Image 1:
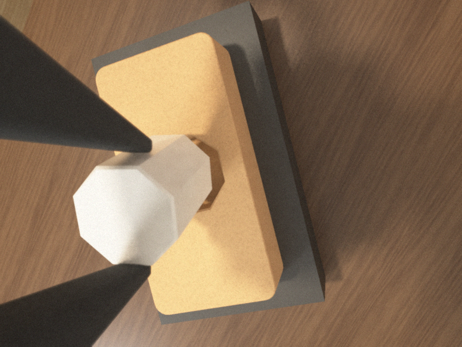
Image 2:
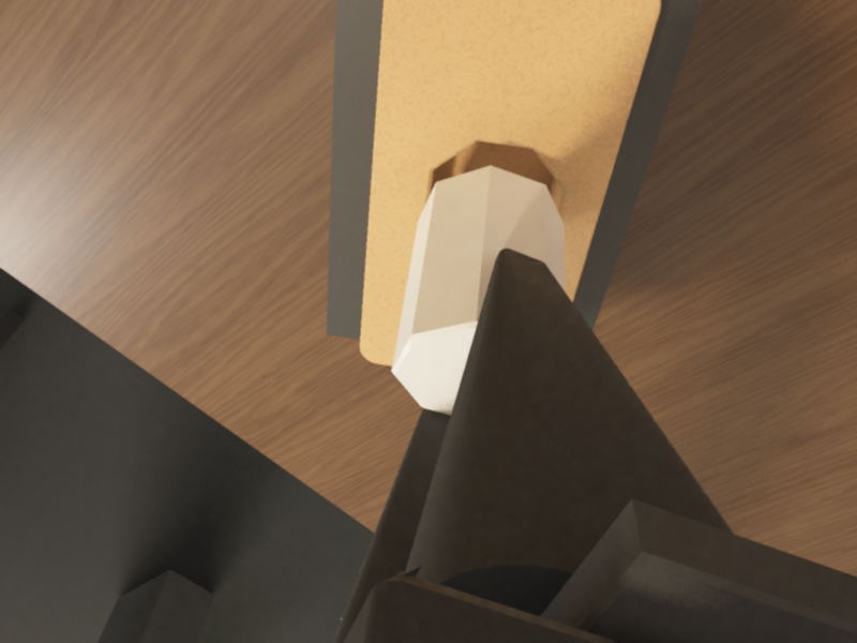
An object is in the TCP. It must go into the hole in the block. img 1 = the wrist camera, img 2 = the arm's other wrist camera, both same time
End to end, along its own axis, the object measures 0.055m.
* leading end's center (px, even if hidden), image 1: (173, 173)
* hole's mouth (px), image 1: (185, 175)
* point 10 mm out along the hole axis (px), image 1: (178, 177)
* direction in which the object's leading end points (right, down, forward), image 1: [0.19, -0.29, 0.94]
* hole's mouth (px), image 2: (493, 205)
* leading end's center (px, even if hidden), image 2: (490, 221)
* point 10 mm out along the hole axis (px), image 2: (492, 222)
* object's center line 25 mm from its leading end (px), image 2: (485, 286)
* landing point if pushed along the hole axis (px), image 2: (492, 197)
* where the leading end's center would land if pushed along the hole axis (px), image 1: (183, 170)

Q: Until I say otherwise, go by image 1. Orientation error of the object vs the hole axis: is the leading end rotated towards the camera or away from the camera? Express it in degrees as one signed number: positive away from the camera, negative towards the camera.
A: 0

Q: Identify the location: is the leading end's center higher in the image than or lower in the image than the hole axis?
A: higher

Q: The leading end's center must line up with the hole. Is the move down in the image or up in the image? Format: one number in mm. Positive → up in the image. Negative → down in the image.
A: -2.6

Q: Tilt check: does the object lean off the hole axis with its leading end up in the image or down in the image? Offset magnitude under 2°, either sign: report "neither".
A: up

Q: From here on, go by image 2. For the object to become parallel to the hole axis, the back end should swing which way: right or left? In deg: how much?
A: right, 1°
